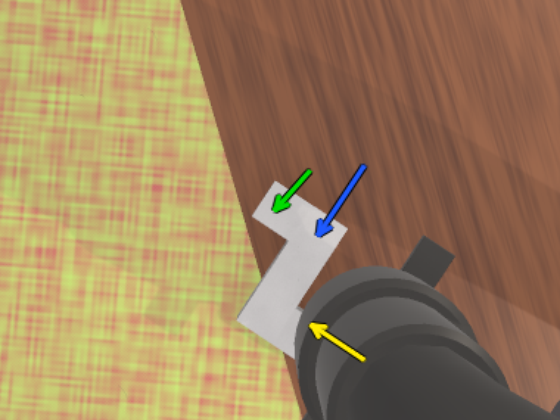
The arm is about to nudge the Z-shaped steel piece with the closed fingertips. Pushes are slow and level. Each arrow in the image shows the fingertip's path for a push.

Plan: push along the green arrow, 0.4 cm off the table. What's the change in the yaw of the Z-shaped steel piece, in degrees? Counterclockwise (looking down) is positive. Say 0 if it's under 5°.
12
